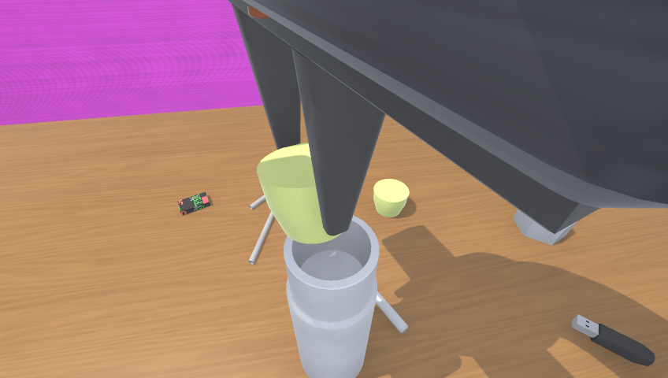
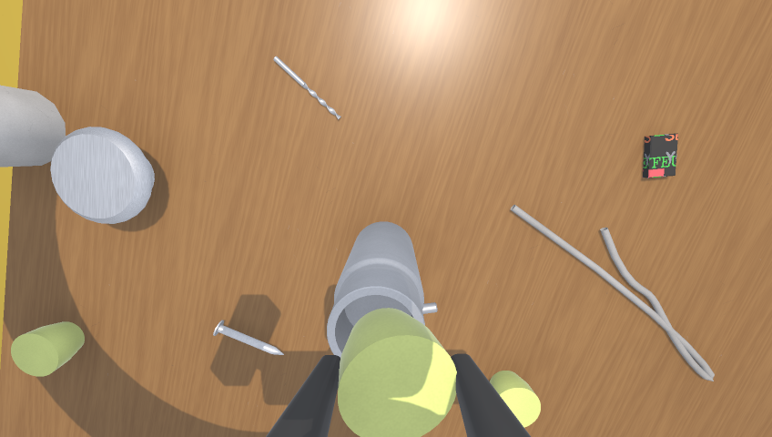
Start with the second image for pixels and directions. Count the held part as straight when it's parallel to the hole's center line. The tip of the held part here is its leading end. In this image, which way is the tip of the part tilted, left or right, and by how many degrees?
Left, 11 degrees

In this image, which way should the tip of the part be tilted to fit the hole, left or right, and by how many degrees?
Right, 11 degrees

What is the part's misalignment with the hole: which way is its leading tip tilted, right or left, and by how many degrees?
Left, 11 degrees

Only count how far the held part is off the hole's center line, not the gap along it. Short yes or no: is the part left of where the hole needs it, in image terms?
No

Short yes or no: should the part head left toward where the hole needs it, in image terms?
Yes

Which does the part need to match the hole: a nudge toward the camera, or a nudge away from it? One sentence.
It needs a nudge away from the camera.

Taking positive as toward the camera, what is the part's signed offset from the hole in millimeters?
+4.9 mm
